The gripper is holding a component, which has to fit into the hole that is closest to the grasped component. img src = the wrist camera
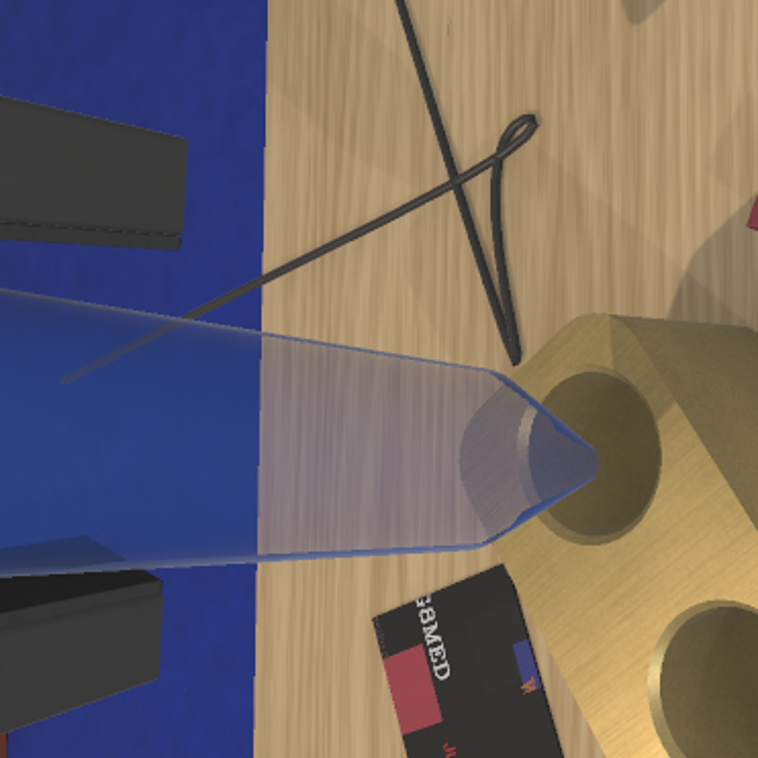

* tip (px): (584, 464)
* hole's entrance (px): (586, 454)
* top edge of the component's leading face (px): (583, 444)
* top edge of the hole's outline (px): (577, 372)
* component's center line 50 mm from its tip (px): (304, 448)
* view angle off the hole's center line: 40°
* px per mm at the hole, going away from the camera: 4.3
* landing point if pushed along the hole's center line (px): (615, 459)
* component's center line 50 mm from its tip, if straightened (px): (312, 502)
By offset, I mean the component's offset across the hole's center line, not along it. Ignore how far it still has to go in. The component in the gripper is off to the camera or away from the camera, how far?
To the camera, 6.5 mm.
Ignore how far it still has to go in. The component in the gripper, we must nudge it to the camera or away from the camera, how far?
Away from the camera, 6.5 mm.
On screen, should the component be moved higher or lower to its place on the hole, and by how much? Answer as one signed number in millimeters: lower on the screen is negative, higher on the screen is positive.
+1.7 mm
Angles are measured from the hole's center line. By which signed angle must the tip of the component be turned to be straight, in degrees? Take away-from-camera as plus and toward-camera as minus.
+2°
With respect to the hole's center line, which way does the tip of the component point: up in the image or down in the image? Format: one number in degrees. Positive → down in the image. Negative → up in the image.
8
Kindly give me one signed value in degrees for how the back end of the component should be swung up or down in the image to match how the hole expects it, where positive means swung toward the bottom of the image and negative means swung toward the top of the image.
+8°
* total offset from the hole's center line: 6.8 mm
